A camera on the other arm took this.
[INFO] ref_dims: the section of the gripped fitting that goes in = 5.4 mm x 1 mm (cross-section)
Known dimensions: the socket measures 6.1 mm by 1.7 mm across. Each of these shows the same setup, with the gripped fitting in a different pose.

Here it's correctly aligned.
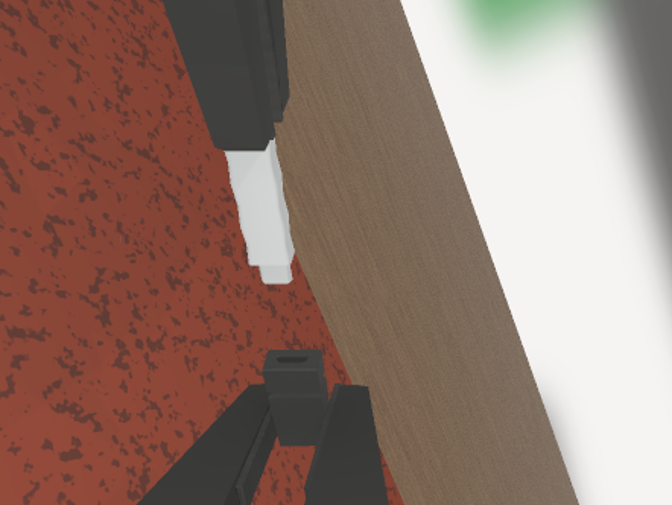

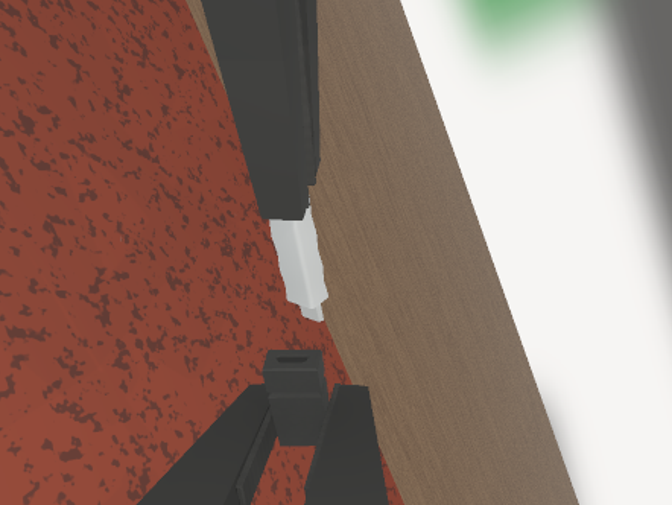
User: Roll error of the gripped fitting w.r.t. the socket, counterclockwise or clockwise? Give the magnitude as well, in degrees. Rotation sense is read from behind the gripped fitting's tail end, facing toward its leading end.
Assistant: 32° clockwise
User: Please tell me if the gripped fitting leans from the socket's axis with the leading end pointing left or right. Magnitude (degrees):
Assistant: 3° right
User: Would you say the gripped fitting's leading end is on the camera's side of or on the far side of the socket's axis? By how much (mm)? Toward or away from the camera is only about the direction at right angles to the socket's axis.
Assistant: 8.1 mm to the far side
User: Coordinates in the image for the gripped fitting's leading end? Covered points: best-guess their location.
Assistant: (312, 317)
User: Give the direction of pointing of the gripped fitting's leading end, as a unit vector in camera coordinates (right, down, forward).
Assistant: [0.02, 0.76, 0.65]
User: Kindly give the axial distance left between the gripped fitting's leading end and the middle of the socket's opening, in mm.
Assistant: 3.1

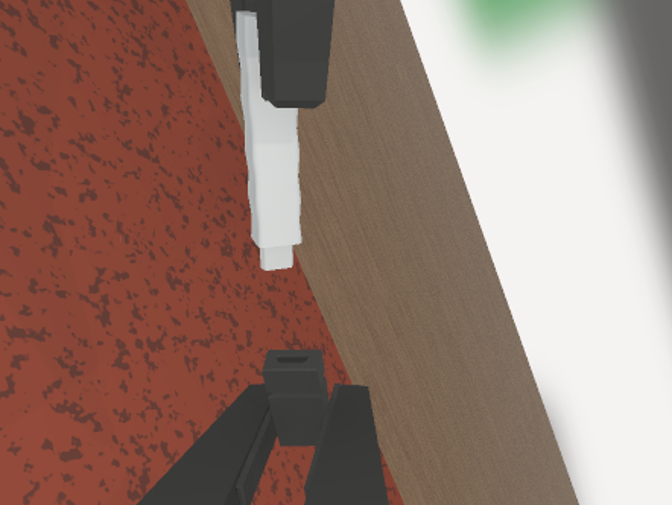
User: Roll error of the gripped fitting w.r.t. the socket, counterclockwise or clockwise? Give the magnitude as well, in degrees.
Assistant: 27° counterclockwise
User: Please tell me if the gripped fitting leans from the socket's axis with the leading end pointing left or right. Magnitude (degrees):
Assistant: 7° left
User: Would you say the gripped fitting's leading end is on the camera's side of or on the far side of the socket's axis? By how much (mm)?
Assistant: 4.5 mm to the camera's side
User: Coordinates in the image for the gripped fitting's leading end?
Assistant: (278, 267)
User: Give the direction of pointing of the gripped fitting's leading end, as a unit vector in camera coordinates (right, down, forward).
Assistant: [-0.11, 0.83, 0.54]
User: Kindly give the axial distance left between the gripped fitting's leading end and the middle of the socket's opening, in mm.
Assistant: 23.8

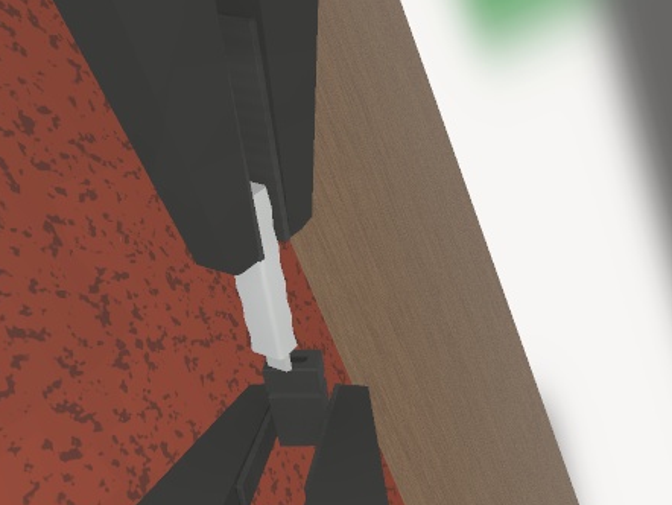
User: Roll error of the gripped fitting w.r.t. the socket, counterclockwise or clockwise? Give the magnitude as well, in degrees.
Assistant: 26° clockwise
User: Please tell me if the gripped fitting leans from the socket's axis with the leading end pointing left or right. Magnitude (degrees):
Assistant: 0°
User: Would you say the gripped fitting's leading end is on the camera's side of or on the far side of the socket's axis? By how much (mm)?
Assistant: 1.9 mm to the camera's side
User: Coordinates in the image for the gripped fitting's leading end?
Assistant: (279, 367)
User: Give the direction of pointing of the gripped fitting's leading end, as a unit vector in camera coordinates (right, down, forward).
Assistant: [-0.03, 0.76, 0.65]
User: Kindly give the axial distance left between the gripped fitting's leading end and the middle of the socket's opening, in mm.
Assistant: 0.1

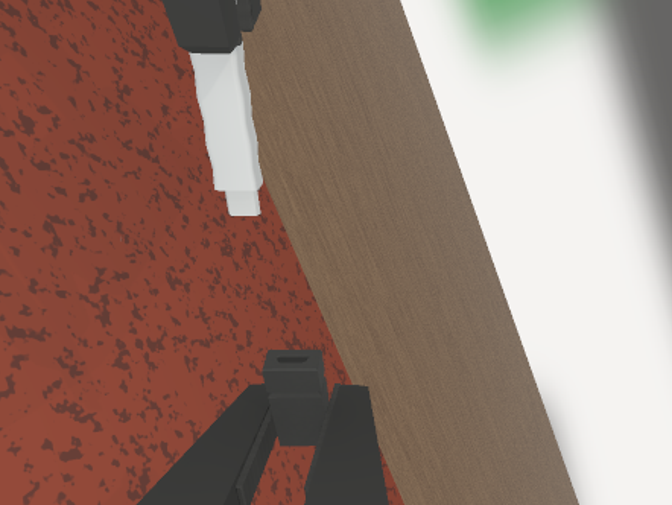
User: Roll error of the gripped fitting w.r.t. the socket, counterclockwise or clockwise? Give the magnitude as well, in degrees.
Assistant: 0°
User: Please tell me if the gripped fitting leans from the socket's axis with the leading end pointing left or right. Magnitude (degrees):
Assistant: 3° left
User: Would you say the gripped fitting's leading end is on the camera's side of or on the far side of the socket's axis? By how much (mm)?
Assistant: 6.0 mm to the far side
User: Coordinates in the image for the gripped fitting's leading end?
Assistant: (244, 214)
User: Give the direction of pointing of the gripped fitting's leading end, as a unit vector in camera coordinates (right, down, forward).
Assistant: [-0.03, 0.84, 0.54]
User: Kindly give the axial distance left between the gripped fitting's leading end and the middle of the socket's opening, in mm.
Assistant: 28.7
